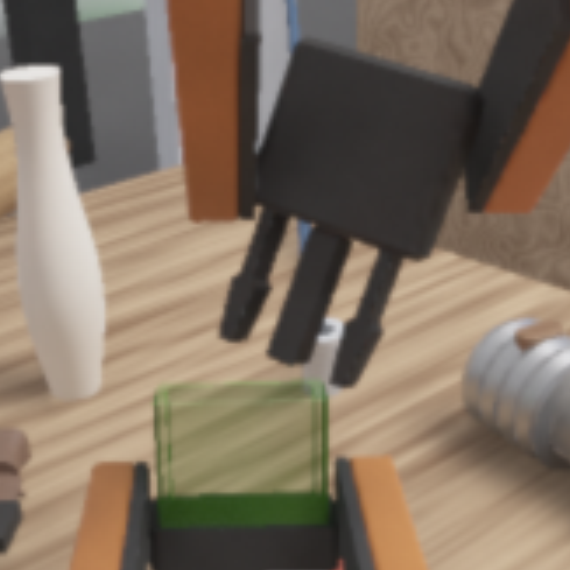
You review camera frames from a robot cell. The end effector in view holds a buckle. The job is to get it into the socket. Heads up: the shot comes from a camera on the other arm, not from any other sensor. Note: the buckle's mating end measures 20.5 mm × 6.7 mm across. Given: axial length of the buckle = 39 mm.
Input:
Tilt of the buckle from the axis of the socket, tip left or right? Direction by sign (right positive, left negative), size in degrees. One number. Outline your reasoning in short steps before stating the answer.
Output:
Tip at (286, 361)
30 mm back along its center line: (367, 139)
If it were straight, that would be at (284, 126)
The difference has a component of 84.2 px right
At about 8.09 px/mm, that's 84.2 / 8.09 = 10.4 mm
Its back end leans asin(10.4 / 30) = 20° that way, so its tip points left
Final answer: -20
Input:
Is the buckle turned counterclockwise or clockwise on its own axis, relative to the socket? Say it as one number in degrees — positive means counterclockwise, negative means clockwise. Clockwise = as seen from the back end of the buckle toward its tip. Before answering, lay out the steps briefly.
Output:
Across its tip, its midline runs from (226, 336) to (349, 387)
Matched to the socket, that would run from (220, 339) to (352, 383)
So it's rolled about 25° clockwise
Final answer: -25
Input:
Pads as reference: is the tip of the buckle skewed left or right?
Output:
left
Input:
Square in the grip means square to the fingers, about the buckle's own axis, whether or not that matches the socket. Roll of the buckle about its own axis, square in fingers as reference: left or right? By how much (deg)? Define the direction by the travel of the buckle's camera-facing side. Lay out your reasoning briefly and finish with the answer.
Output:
Across its tip, its midline runs from (226, 336) to (349, 387)
Square in the fingers, that would run from (220, 339) to (352, 383)
So it's rolled about 24° left
Final answer: left, 24°
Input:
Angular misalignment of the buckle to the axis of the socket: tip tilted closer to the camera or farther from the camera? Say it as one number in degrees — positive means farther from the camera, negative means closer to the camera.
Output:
-5
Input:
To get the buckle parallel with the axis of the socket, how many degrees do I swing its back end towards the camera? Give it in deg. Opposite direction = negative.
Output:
+5
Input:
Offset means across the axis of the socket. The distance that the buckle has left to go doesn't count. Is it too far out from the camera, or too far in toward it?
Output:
Too far in toward the camera, 12.7 mm.
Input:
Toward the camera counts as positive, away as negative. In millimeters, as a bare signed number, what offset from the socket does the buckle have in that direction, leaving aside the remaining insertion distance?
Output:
12.7
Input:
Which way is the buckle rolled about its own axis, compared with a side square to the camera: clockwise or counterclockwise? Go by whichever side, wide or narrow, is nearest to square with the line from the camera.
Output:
clockwise
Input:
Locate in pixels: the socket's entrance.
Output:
(240, 392)
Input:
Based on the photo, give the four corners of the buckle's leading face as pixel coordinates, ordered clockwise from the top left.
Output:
(216, 337), (235, 336), (356, 386), (342, 389)
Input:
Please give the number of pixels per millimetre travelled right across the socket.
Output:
6.8
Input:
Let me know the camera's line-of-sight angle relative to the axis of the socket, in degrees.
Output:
73°
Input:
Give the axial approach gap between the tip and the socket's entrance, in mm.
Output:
8.0 mm
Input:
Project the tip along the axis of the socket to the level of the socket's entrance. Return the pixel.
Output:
(287, 419)
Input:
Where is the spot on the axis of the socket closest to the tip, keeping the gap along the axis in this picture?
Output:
(239, 339)
